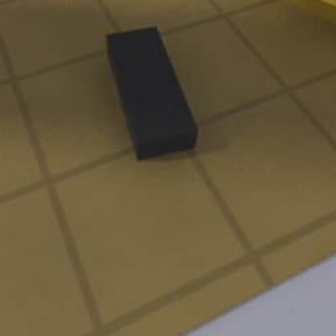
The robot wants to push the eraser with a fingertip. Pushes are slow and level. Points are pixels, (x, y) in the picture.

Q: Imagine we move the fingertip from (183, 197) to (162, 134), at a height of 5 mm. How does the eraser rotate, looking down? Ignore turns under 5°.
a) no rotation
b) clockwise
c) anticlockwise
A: a
